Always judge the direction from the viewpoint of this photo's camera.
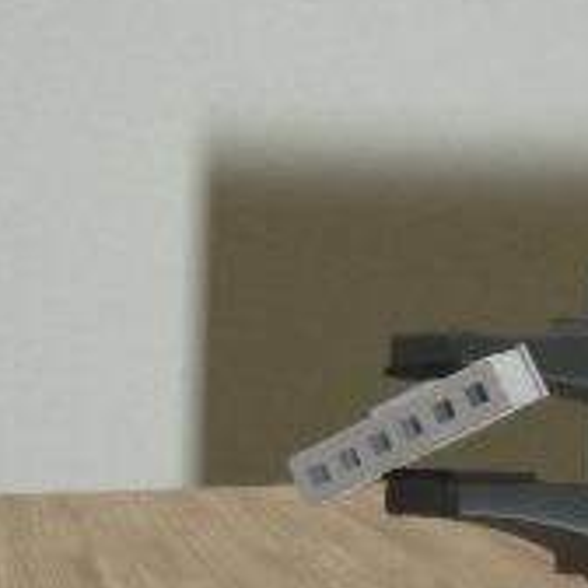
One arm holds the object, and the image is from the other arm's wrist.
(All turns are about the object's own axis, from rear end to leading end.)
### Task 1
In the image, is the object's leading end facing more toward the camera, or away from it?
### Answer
toward
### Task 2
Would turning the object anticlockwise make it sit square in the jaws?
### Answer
no
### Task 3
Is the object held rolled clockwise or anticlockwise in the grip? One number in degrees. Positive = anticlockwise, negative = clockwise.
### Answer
+24
